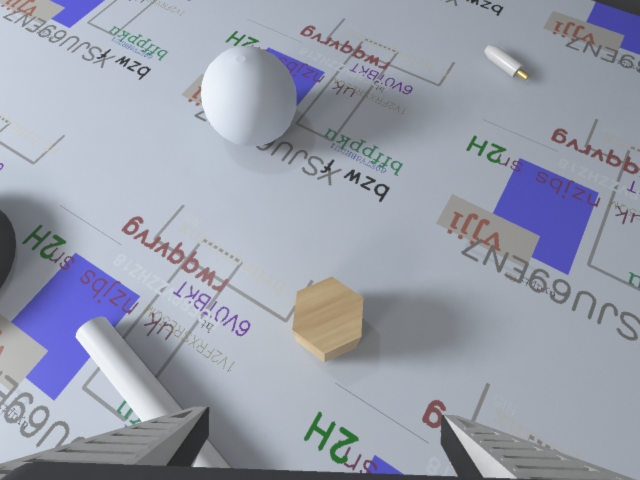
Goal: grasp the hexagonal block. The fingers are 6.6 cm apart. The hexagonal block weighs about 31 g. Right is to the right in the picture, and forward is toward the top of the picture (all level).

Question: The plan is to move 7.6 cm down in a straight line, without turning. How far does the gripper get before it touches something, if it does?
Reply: All the way
